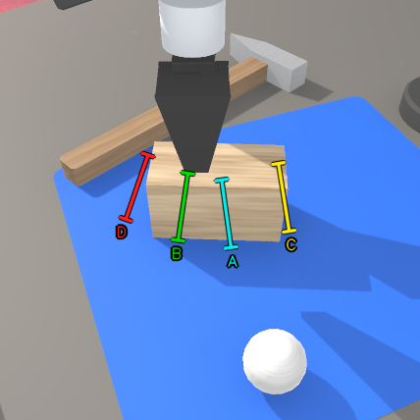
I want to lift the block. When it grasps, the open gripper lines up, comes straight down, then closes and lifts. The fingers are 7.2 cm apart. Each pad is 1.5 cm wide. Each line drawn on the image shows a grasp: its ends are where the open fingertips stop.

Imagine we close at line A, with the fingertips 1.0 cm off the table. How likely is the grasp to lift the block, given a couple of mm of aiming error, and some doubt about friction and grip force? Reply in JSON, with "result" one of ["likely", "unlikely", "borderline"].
{"result": "likely"}
